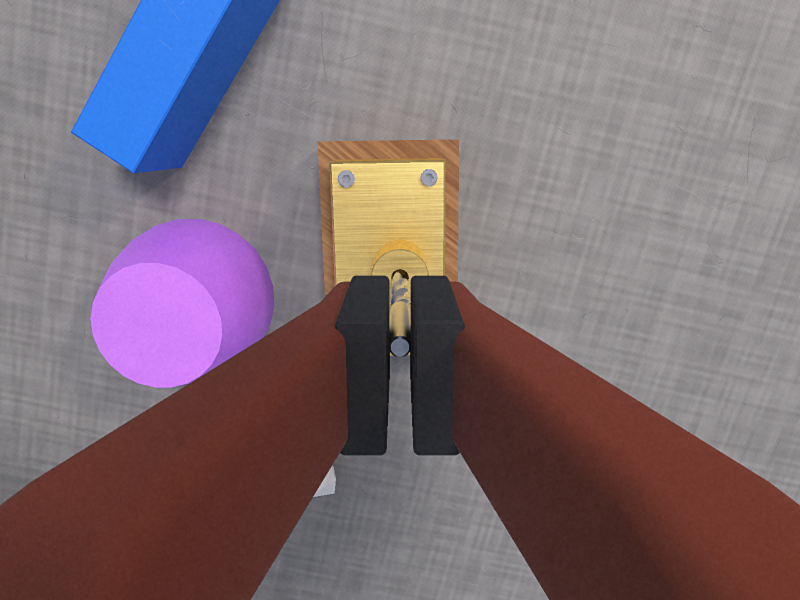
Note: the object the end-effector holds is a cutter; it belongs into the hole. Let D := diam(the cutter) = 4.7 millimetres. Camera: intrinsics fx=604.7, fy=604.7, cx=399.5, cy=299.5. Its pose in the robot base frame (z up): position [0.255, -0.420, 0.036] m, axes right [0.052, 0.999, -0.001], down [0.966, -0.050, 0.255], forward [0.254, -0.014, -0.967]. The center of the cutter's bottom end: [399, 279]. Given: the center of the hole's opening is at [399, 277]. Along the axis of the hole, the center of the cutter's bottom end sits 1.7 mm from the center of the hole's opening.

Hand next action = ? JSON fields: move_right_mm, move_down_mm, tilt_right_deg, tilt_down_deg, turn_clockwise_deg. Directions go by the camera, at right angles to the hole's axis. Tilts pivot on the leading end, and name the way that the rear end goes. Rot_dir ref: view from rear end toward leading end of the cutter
{"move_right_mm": 0.0, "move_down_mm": 0.0, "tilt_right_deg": 0, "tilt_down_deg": 0, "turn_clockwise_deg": 0}

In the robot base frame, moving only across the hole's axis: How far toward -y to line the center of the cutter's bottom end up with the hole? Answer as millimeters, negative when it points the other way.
0.0

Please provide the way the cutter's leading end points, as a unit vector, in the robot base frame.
[0.00, 0.00, -1.00]

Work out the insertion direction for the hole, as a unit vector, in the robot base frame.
[0.00, 0.00, -1.00]

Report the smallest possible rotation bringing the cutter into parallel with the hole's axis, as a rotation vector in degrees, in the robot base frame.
[0, 0, 0]

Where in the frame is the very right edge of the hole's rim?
[408, 277]

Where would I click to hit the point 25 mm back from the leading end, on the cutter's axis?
[399, 299]

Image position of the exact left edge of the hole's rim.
[391, 277]

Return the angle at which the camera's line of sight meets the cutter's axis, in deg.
13

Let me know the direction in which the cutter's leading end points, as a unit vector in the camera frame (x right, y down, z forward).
[0.00, -0.25, 0.97]

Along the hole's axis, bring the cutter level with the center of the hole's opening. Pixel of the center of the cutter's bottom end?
[400, 277]

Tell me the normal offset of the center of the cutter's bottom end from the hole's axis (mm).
0.0
